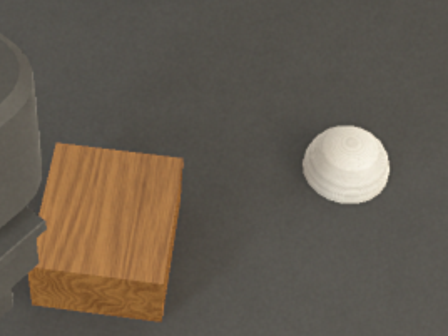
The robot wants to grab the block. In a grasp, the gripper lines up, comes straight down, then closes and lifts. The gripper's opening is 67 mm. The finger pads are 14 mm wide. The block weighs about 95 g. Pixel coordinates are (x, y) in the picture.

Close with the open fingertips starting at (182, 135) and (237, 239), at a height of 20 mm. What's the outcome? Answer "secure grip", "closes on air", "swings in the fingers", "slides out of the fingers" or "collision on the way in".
closes on air
